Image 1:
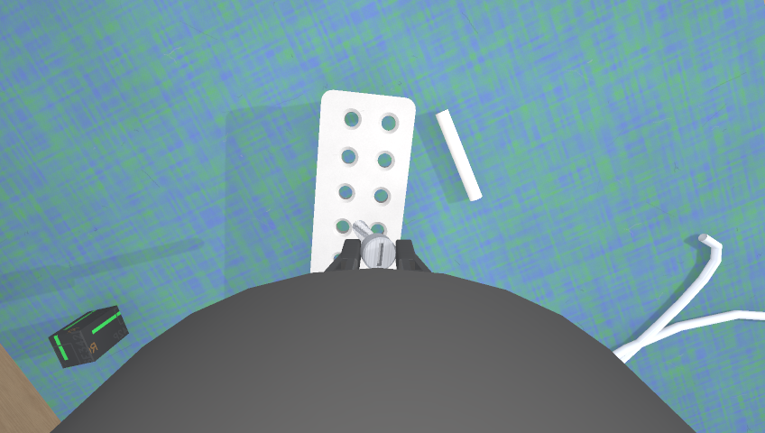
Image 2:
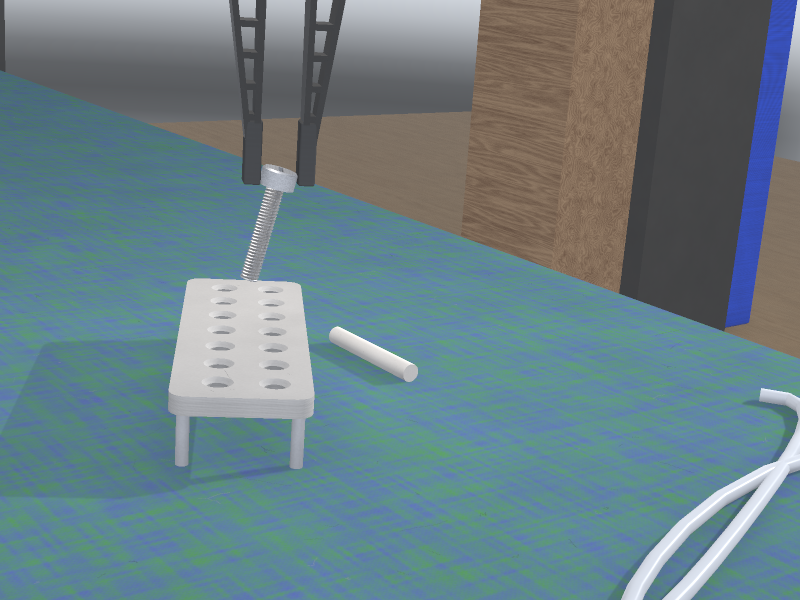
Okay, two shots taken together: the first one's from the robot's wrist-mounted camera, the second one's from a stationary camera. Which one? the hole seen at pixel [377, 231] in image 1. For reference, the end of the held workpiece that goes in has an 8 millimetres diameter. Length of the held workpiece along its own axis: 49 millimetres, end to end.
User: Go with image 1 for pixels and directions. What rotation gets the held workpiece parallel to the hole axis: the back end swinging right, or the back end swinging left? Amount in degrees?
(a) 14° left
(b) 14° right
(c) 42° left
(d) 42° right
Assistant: a
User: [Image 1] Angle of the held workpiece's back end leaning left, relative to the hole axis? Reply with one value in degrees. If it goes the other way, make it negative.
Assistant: -14
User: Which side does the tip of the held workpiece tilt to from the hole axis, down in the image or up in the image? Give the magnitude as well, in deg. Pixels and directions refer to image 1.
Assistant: 0°
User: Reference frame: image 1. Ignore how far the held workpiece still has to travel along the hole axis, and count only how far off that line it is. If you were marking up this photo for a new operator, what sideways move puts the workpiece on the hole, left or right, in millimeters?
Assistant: Right, 10.0 mm
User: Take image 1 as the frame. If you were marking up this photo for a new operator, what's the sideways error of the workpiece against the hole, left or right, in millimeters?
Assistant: Left, 10.0 mm
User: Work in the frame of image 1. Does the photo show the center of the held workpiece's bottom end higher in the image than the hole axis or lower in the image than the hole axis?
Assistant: higher
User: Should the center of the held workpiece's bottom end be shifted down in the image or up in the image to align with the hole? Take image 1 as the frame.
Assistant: down
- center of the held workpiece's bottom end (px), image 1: (359,226)
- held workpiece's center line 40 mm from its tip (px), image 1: (375,248)
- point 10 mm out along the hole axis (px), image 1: (377,235)
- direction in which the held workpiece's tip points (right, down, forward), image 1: [-0.24, -0.22, 0.94]
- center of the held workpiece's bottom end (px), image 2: (248,278)
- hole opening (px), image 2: (272,331)
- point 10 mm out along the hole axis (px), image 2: (273,308)
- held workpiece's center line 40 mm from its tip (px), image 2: (275,189)
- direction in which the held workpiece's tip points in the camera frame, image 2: [-0.30, 0.93, 0.22]
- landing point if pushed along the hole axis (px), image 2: (247,325)
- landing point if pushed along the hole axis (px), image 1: (360,217)
